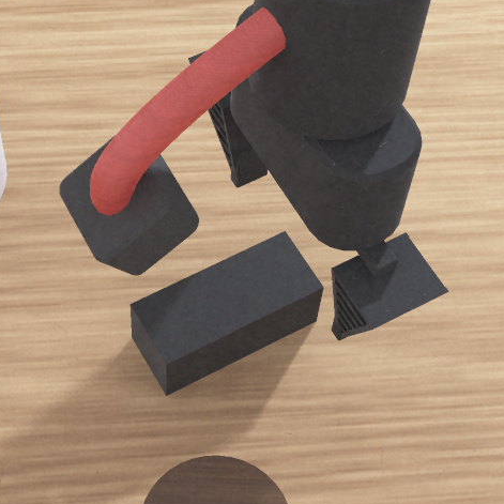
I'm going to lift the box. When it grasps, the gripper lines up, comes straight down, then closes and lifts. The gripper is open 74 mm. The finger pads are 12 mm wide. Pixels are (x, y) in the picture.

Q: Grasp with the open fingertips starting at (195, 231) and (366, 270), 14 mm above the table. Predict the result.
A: It slips out as the fingers close.
